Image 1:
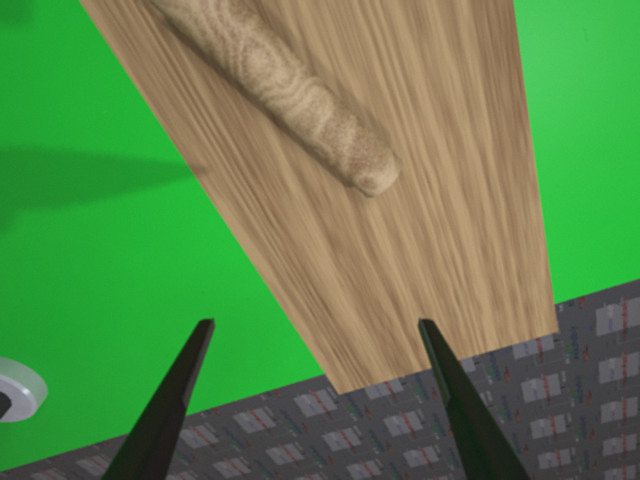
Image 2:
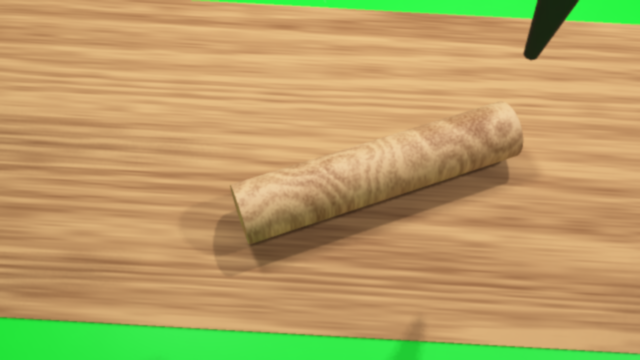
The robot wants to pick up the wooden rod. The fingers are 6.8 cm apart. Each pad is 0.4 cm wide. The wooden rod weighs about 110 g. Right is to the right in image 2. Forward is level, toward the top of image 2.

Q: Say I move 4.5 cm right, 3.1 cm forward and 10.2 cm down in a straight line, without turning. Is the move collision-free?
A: Yes
